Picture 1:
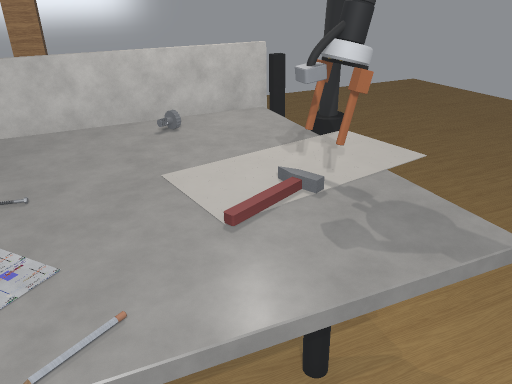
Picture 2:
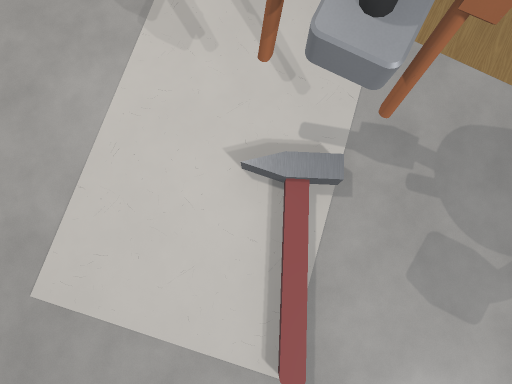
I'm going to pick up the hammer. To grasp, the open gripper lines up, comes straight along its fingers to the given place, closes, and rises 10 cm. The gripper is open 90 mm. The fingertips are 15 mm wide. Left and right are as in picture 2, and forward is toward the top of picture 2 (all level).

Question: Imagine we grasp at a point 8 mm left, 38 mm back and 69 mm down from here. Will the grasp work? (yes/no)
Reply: no
